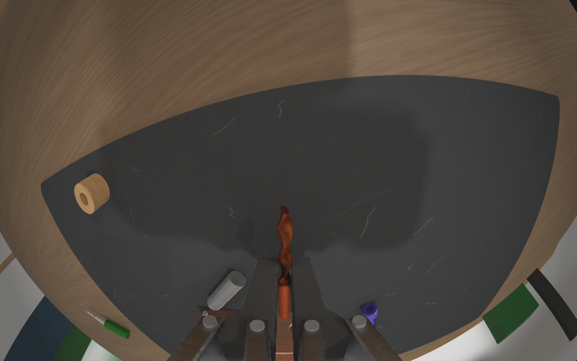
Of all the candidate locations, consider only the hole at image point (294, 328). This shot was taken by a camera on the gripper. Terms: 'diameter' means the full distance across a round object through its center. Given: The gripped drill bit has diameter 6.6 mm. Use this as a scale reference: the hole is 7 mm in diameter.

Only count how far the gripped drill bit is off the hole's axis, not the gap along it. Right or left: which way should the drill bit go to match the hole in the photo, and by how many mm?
Right, 6.3 mm
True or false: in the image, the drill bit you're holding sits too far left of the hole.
True
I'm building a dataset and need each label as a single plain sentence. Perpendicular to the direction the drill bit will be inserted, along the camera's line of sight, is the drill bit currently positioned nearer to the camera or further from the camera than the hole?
It is positioned nearer to the camera.
